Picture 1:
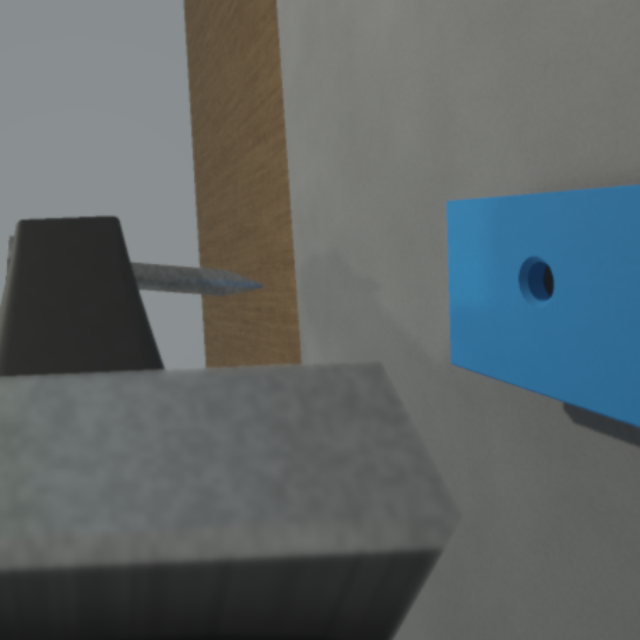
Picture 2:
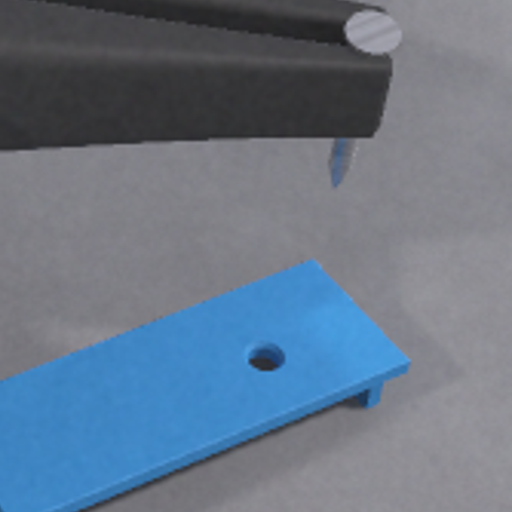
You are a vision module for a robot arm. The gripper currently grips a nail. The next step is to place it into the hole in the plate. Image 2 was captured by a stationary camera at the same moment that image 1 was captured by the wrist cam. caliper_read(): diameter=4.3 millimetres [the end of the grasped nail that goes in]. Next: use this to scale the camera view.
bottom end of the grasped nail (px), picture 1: (262, 286)
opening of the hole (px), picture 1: (535, 281)
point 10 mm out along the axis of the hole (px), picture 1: (470, 284)
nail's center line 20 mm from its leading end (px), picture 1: (142, 276)
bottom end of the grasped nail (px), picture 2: (334, 187)
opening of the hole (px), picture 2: (264, 356)
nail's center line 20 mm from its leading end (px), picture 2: (352, 115)
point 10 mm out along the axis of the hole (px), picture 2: (271, 317)
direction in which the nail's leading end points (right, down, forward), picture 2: [-0.07, 0.66, 0.75]
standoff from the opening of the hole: 39.3 mm
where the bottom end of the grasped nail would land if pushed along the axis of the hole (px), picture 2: (302, 343)
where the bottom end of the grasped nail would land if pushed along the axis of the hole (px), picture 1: (500, 274)

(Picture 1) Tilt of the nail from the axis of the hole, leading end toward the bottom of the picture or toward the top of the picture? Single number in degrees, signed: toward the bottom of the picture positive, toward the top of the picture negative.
7

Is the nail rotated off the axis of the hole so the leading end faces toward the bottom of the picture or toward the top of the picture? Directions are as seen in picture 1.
down

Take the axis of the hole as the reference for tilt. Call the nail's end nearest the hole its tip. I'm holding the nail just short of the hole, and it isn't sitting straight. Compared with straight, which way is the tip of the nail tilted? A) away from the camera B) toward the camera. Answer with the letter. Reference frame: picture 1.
A

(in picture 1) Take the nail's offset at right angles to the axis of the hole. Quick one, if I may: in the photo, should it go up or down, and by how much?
Down, 1.4 mm

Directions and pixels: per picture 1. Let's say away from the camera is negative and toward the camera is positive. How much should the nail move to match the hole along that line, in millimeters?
+8.2 mm

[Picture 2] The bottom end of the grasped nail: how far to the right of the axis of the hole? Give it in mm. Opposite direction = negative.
6.4
